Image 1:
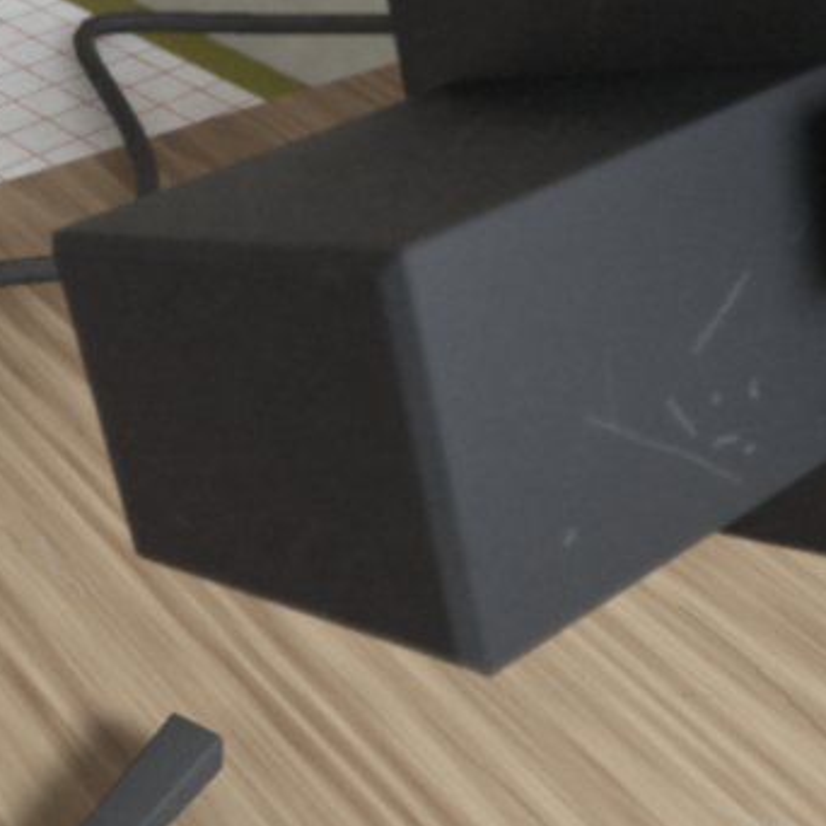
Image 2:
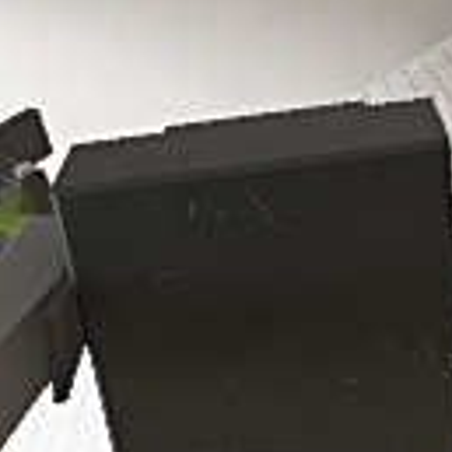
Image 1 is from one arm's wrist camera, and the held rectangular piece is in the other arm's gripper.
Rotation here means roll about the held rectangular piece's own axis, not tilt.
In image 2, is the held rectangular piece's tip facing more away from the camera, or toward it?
Away
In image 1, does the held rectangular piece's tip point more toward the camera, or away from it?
Toward
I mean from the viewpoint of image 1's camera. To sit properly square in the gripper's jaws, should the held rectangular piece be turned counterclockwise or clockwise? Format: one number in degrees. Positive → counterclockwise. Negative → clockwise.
8
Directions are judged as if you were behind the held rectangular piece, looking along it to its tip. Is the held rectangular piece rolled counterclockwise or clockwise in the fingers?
Counterclockwise
